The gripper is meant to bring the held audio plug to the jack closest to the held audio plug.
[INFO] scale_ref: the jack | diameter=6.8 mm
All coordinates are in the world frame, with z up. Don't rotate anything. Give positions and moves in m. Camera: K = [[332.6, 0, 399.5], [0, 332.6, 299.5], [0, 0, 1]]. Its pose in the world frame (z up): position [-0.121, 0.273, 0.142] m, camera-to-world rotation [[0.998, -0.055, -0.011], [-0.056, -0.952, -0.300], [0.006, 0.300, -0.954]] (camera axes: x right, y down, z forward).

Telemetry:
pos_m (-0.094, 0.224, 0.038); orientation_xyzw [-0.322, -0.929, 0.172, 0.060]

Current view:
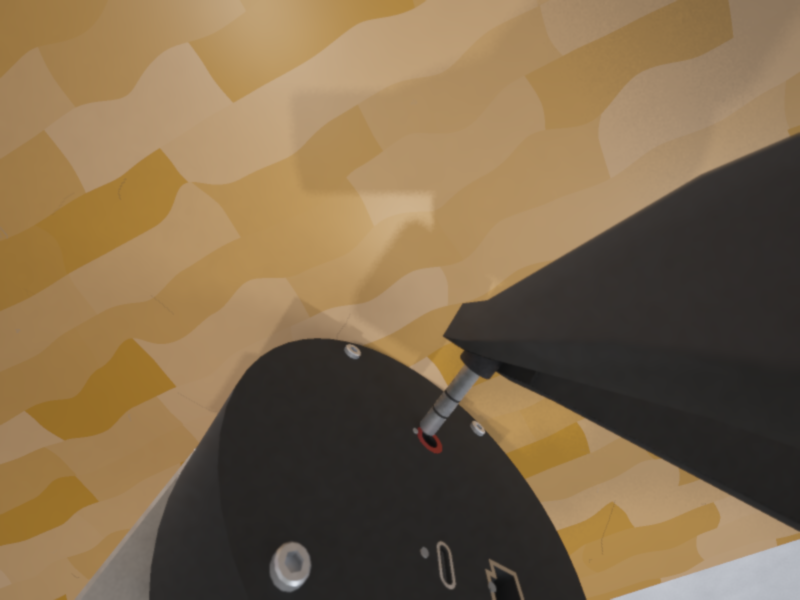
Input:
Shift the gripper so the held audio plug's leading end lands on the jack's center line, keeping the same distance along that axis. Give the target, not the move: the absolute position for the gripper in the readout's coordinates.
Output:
(-0.093, 0.223, 0.042)
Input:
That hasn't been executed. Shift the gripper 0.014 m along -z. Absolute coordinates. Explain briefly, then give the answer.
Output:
Now at (-0.094, 0.224, 0.038)
Move by (0.000, 0.000, -0.014)
x: -0.094 + 0.000 = -0.094
y: 0.224 + 0.000 = 0.224
z: 0.038 - 0.014 = 0.024
=> (-0.094, 0.224, 0.024)
